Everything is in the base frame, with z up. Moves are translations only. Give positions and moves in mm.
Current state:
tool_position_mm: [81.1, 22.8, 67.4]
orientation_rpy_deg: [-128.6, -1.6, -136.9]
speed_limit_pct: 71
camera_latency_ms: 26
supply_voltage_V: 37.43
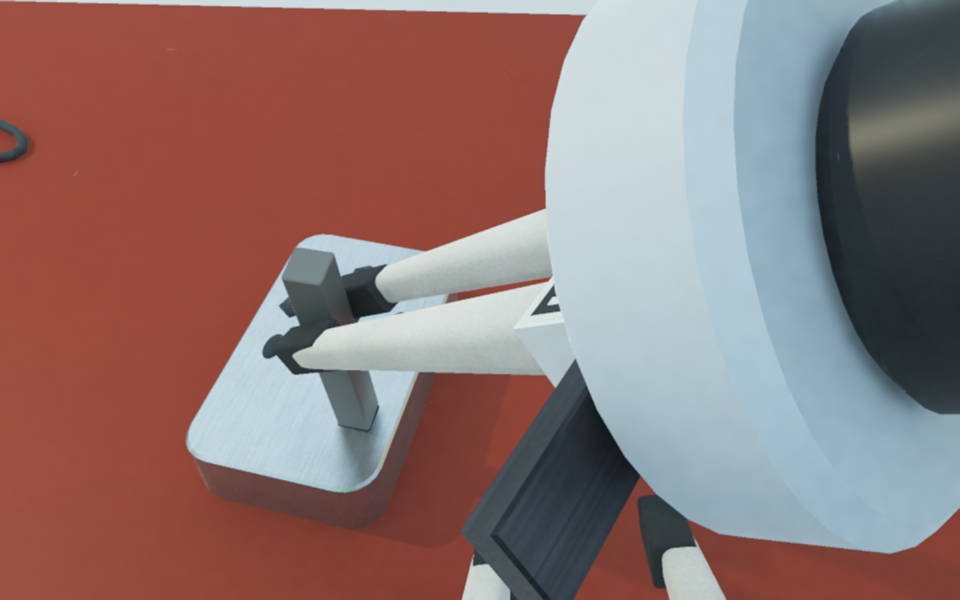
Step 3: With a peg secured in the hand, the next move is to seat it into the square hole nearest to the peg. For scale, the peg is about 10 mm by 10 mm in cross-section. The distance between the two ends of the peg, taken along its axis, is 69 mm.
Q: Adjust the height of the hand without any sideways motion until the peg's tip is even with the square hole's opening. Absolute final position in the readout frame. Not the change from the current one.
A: [81.1, 22.8, 66.5]

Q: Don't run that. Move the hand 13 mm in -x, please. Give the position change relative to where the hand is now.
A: [-13.0, 0.0, 0.0]
